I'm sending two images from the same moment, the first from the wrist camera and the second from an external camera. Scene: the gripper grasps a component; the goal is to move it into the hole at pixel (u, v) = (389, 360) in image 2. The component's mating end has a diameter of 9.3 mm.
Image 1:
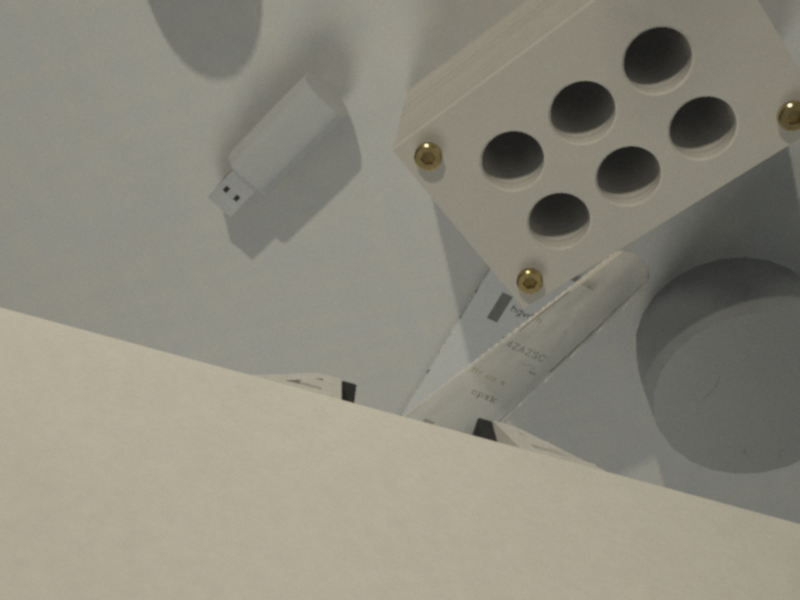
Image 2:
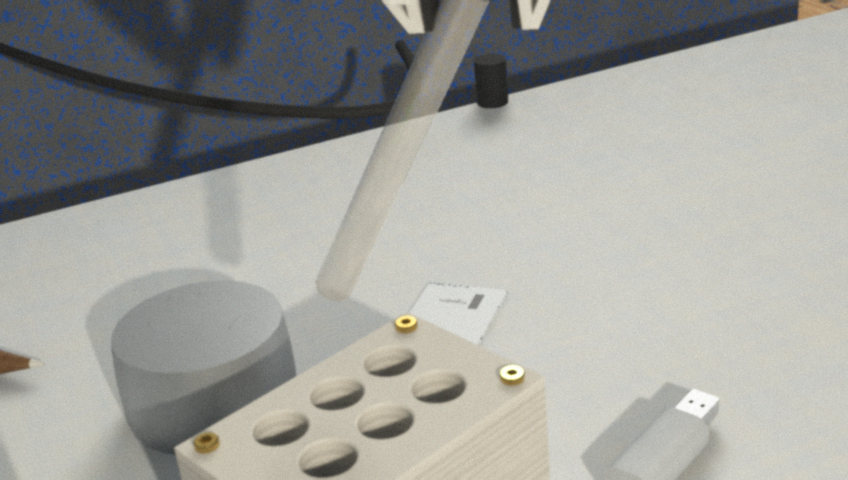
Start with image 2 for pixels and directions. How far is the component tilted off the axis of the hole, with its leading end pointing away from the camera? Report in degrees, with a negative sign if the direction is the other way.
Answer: 9
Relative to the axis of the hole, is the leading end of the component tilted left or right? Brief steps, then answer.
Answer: Leading end at (332, 289)
50 mm back along its center line: (409, 121)
If it were straight, that would be at (303, 97)
The difference has a component of 101.4 px right
At about 4.5 px/mm, that's 101.4 / 4.5 = 22.5 mm
Its rear end leans asin(22.5 / 50) = 27° that way, so its leading end points left
So: Left
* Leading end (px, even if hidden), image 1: (627, 271)
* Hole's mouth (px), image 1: (559, 221)
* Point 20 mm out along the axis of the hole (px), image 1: (566, 263)
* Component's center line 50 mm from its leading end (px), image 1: (521, 362)
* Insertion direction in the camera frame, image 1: [0.09, -0.49, 0.87]
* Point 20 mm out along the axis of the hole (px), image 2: (380, 292)
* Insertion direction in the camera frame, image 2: [0.09, 0.88, 0.47]
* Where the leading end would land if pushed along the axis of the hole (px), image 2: (343, 366)
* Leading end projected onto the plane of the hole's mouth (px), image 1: (613, 223)
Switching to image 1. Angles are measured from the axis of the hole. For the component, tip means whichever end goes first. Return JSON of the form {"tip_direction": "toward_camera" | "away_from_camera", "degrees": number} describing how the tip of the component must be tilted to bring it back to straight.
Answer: {"tip_direction": "toward_camera", "degrees": 17}
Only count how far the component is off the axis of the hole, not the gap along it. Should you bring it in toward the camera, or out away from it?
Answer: In toward the camera
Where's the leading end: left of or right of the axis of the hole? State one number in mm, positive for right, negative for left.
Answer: 11.1
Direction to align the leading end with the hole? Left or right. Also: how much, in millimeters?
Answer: Left, 11.1 mm
